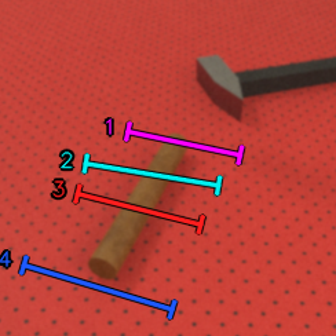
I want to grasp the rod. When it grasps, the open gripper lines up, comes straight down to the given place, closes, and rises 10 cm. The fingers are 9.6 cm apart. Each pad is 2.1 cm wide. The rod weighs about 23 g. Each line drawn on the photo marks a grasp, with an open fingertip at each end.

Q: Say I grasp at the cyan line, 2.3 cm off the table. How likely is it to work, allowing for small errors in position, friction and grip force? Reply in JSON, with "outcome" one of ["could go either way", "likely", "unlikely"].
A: {"outcome": "unlikely"}
